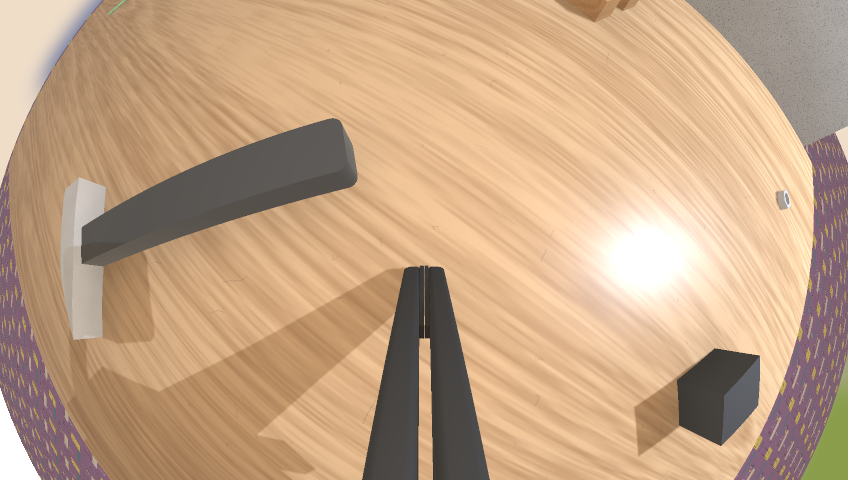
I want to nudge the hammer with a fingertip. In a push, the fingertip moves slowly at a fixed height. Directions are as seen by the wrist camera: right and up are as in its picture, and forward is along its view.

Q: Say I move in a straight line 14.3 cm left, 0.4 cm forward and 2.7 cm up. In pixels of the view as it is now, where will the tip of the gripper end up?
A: [167, 214]

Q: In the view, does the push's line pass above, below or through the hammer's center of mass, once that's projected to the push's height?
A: Above it

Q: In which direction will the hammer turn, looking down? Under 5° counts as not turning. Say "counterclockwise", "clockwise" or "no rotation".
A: counterclockwise

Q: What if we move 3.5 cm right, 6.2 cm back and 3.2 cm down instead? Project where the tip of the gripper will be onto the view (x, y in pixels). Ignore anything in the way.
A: [562, 417]
